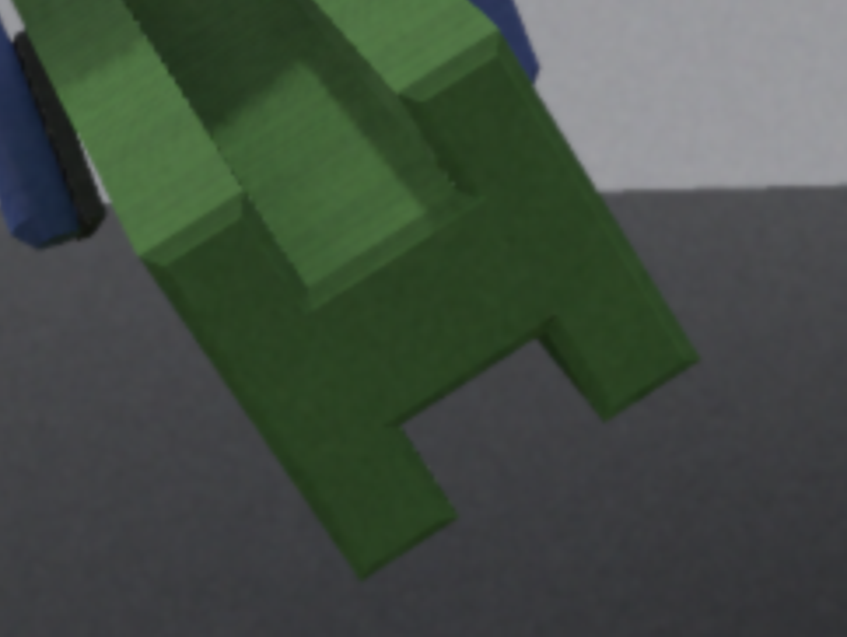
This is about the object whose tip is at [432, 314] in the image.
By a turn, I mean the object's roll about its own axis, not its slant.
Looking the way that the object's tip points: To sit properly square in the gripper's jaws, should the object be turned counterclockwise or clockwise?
Counterclockwise
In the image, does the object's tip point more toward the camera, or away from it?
Toward
